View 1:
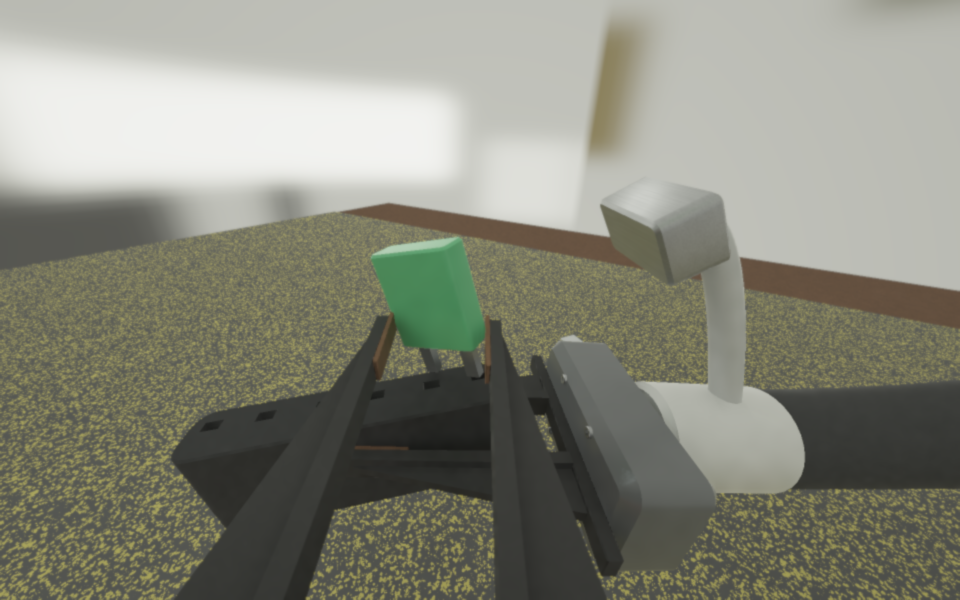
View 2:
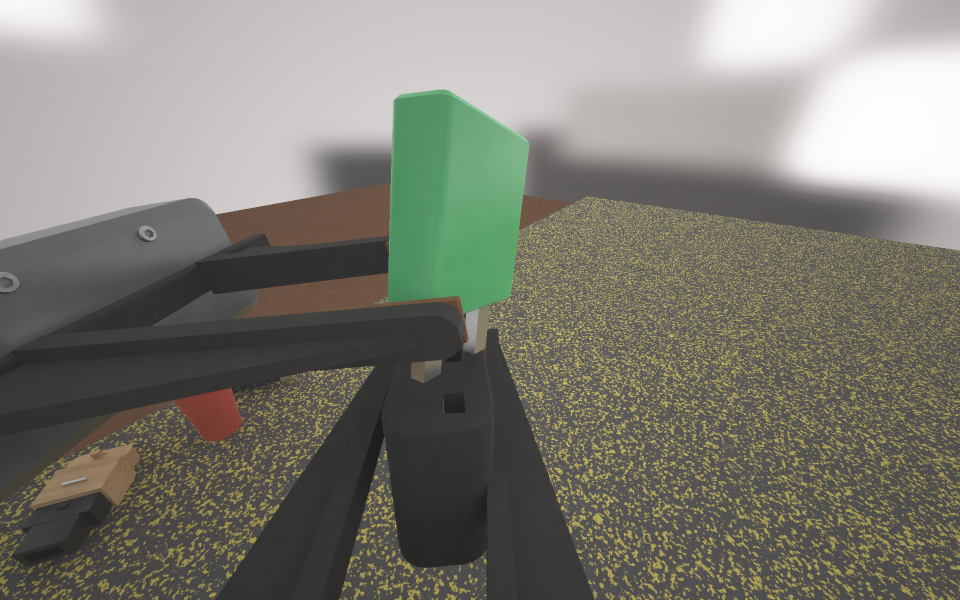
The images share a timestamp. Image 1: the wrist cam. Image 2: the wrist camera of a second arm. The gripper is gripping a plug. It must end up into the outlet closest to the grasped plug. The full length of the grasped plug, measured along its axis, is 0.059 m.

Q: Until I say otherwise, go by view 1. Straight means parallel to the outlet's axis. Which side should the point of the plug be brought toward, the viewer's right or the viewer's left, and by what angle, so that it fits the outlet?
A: The viewer's left, 7°
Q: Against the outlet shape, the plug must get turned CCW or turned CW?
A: CCW
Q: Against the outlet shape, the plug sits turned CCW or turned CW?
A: CW
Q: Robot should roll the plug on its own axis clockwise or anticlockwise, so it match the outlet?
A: anticlockwise
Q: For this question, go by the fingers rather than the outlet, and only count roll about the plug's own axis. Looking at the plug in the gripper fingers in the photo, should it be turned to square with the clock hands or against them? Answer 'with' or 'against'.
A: against
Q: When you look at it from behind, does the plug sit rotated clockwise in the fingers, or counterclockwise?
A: clockwise
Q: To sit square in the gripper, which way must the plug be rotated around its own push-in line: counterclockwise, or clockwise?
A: It must be rotated counterclockwise, by 28 degrees.
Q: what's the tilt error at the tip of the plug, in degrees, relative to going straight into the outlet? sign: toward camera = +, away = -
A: +6°
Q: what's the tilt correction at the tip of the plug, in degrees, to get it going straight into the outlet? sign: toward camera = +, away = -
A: -6°
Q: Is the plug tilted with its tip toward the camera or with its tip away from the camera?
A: It's tilted 6° with its tip toward the camera.
